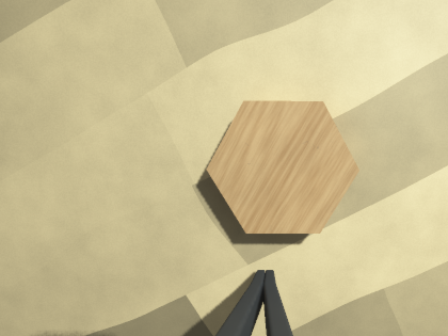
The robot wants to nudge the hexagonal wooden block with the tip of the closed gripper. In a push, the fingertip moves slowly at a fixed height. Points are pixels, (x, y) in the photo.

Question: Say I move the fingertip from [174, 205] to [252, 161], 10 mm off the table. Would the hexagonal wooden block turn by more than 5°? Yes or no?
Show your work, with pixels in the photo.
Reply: In the photo, it goes mostly right.
The center of mass is at [283, 168].
The push's line passes above the center of mass.
Pushing right, above the center of mass, turns it clockwise.
Answer: Yes
